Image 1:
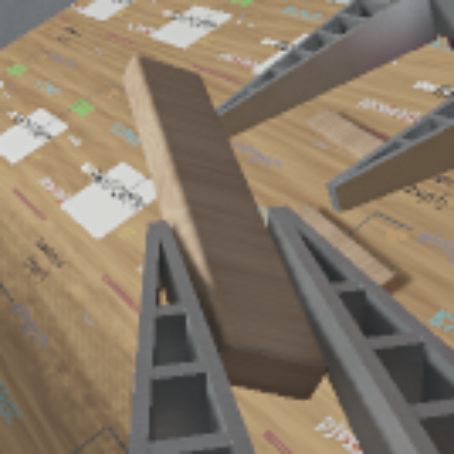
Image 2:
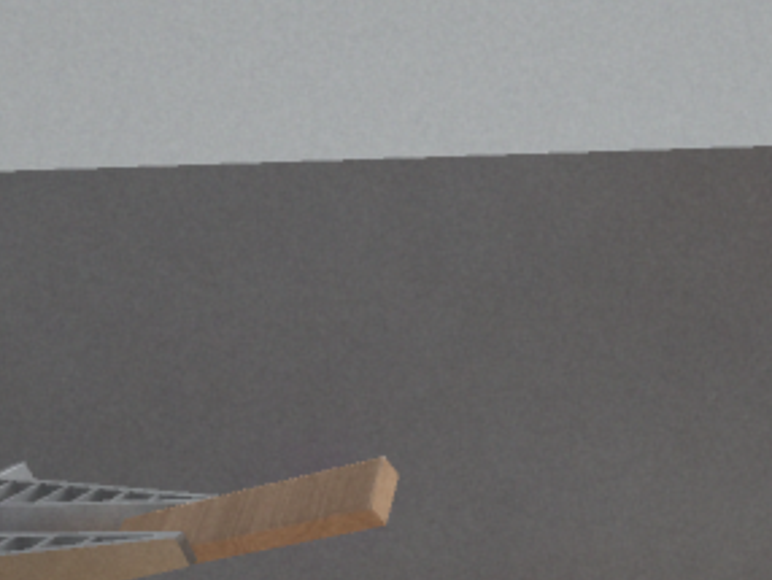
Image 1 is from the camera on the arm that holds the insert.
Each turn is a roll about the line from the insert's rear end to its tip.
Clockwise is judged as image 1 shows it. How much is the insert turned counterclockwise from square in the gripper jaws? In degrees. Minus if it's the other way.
-25
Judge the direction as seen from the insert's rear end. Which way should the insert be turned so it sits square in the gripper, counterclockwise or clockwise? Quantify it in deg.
Counterclockwise, 25°
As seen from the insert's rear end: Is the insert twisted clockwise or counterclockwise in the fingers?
Clockwise
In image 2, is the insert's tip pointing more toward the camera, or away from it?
Toward
